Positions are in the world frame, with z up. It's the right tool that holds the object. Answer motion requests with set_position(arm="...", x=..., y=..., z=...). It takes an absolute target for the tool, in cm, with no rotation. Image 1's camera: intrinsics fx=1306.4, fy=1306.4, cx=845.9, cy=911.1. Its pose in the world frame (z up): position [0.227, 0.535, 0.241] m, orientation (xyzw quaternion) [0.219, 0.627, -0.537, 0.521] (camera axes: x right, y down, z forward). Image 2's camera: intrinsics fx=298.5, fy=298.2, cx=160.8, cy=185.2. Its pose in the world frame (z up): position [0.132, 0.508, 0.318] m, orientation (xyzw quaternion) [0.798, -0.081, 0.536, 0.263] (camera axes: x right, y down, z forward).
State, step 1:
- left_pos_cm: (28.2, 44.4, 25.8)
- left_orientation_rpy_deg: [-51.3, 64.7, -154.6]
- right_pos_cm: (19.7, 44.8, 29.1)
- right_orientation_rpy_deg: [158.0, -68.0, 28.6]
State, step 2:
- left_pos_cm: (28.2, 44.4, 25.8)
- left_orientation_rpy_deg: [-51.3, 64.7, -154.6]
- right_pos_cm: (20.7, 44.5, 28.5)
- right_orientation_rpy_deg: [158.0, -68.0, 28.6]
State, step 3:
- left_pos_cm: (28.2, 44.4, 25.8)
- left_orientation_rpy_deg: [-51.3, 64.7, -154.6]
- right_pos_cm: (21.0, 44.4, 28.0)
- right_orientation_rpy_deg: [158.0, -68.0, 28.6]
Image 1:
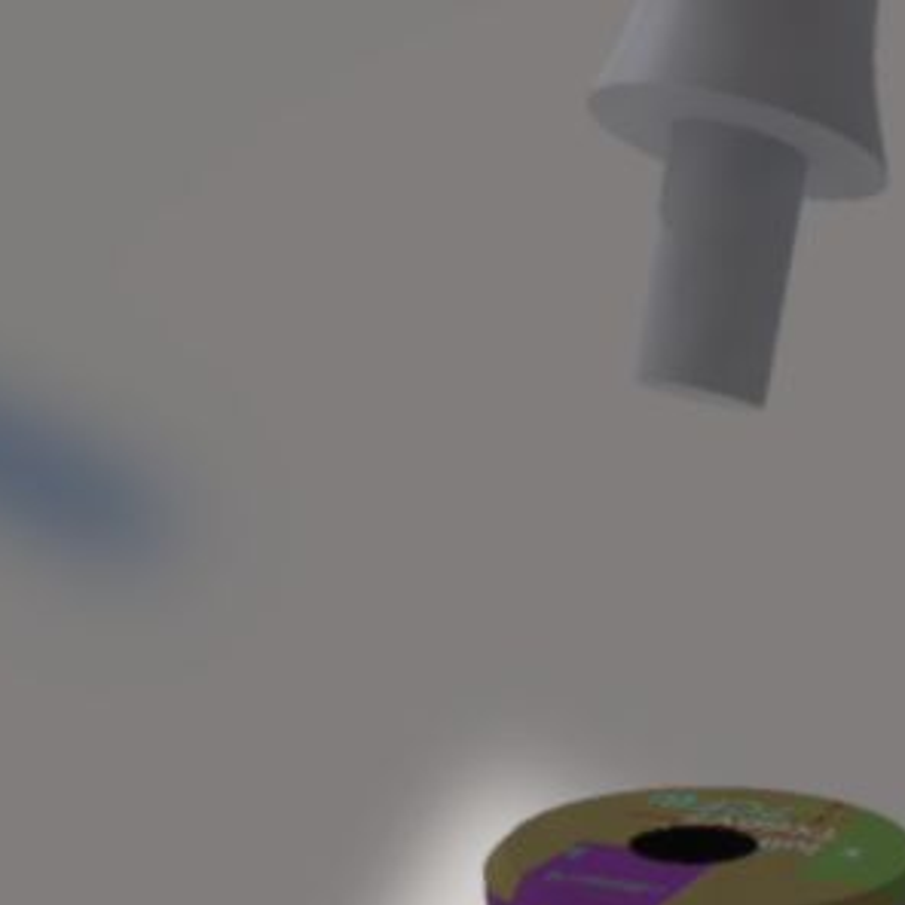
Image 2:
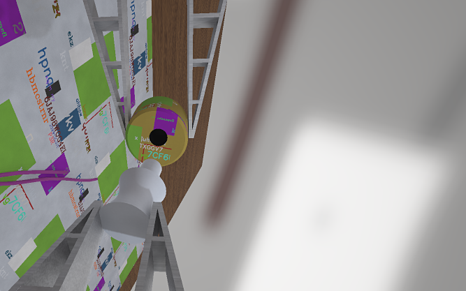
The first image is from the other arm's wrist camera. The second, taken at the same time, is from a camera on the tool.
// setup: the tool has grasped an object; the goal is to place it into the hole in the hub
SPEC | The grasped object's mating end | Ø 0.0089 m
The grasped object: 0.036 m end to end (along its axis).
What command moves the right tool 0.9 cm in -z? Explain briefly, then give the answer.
Now at (21.0, 44.4, 28.0)
Move by (0.0, 0.0, -0.9)
x: 21.0 + 0.0 = 21.0
y: 44.4 + 0.0 = 44.4
z: 28.0 - 0.9 = 27.1
Answer: set_position(arm="right", x=21.0, y=44.4, z=27.1)
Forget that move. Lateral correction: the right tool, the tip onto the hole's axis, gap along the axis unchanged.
set_position(arm="right", x=21.0, y=44.6, z=28.0)
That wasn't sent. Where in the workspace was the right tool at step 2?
(20.7, 44.5, 28.5)
